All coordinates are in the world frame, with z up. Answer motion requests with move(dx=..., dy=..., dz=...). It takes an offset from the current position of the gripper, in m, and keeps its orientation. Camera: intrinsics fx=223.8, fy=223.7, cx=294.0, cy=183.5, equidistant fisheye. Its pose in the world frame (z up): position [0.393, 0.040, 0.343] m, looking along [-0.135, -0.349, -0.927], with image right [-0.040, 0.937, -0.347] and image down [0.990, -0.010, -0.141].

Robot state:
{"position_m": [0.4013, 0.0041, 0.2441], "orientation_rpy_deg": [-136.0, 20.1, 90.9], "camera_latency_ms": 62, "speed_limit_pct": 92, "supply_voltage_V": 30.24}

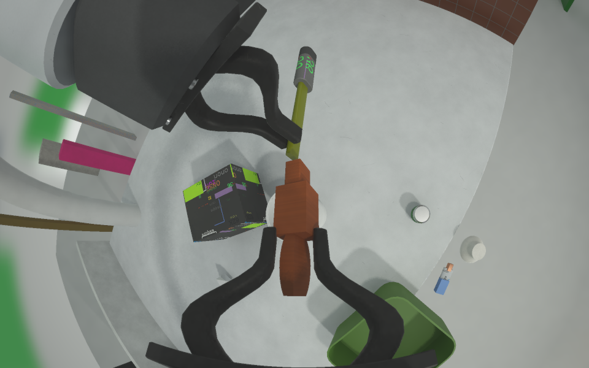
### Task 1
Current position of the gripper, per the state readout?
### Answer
[0.4013, 0.0041, 0.2441]
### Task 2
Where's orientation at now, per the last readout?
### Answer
[-136.0, 20.1, 90.9]
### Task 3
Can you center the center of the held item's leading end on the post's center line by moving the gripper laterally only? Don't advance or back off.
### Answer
move(dx=0.0007, dy=-0.0058, dz=-0.0027)
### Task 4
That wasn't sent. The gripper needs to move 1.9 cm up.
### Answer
move(dx=0.0000, dy=0.0000, dz=0.0190)
